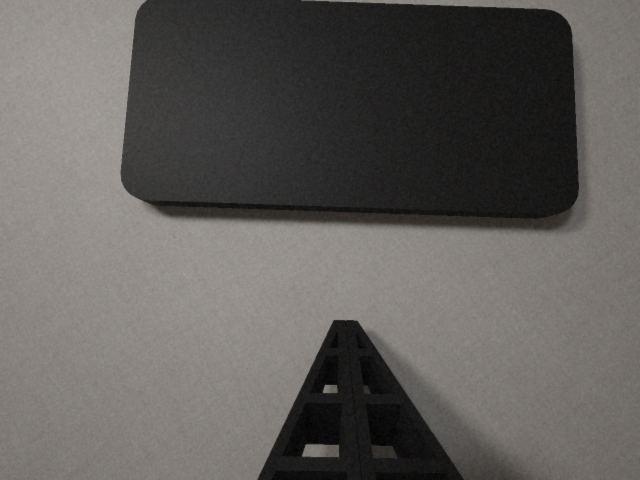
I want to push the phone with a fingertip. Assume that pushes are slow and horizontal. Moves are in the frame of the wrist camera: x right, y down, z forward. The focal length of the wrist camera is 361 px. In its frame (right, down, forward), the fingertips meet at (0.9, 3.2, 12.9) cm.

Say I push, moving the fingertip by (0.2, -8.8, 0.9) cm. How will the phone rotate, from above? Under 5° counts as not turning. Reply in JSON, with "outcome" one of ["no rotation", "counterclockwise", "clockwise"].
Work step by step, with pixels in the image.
The push goes from (344, 329) to (348, 95).
In the image, it goes mostly up.
The center of mass is at (350, 107).
The push's line passes through the center of mass.
Pushing up, through the center of mass, slides it with almost no turn.
Answer: {"outcome": "no rotation"}

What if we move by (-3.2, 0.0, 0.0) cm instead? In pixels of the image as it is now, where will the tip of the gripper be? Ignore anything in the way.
(256, 329)

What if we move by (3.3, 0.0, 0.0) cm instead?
(436, 329)

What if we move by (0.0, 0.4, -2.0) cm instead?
(349, 358)

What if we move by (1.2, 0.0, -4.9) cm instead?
(414, 384)

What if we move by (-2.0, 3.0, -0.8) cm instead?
(287, 425)
